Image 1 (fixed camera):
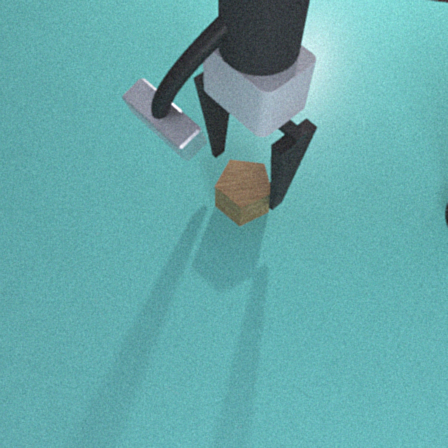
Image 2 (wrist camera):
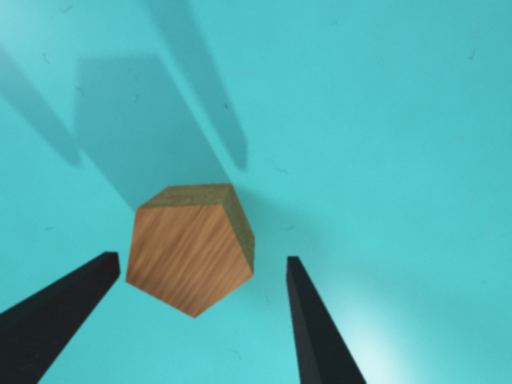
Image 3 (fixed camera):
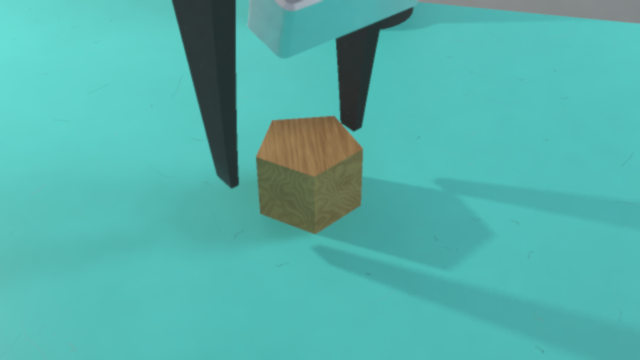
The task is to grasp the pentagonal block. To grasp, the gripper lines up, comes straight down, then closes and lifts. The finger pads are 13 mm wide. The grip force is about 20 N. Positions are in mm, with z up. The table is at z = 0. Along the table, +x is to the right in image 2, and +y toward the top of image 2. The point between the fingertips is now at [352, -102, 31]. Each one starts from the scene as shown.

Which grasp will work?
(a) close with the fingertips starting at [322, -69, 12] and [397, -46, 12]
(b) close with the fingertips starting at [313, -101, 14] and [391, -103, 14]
(b)
